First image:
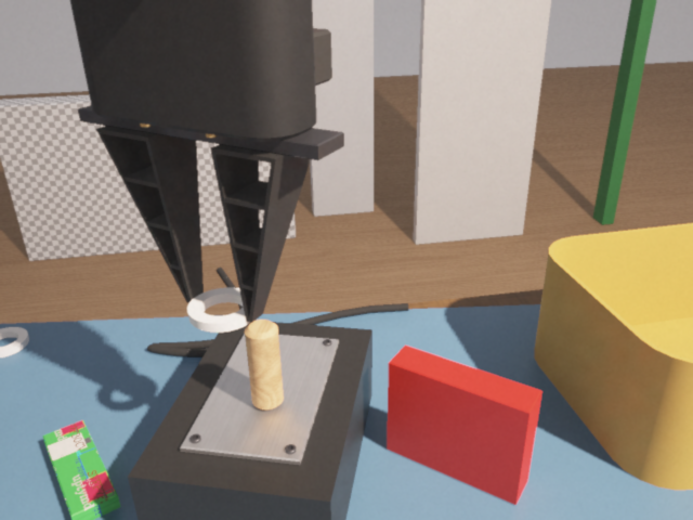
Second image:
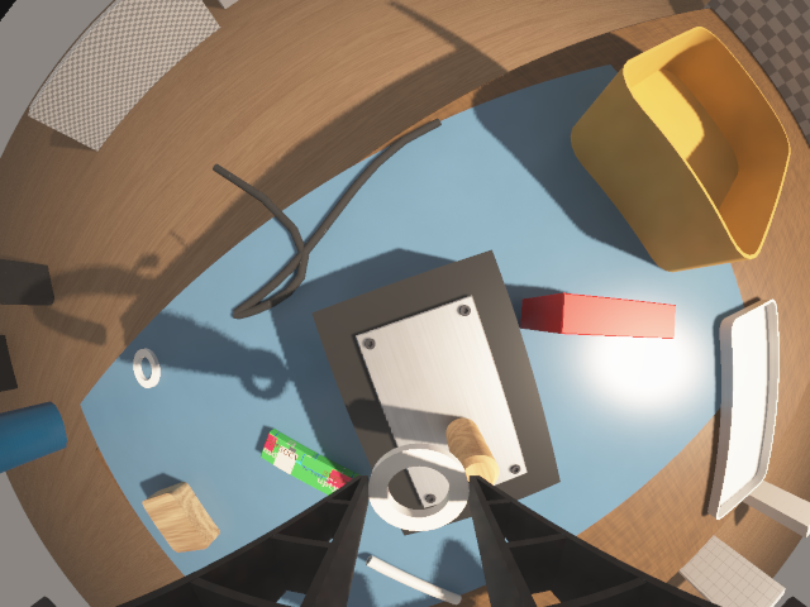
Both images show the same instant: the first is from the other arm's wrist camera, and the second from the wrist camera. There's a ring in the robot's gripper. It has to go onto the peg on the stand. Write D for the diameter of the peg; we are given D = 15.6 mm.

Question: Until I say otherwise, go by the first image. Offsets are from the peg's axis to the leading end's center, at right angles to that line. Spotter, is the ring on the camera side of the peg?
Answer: No
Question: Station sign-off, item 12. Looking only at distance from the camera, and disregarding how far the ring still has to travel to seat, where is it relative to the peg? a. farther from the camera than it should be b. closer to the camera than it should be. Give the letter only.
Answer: a
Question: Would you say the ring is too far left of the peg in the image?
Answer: Yes
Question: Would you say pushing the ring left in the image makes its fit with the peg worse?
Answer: Yes
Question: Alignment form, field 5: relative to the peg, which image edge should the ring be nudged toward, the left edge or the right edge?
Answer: Right edge
